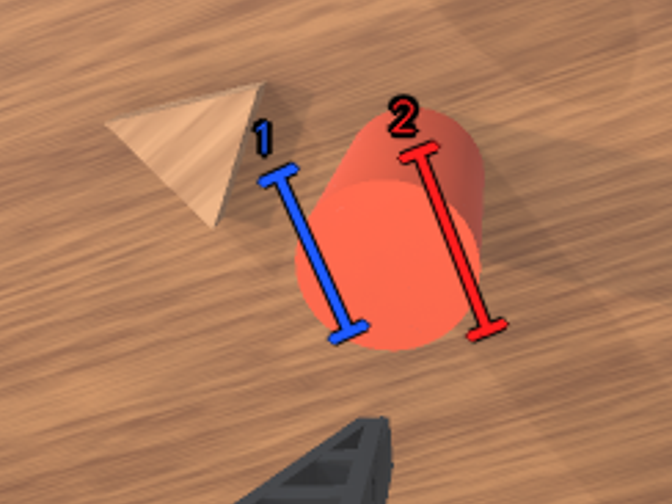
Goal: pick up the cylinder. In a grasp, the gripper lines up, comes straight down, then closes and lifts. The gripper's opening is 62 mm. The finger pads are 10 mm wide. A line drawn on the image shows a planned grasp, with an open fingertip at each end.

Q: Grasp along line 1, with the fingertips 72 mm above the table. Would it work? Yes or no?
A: No
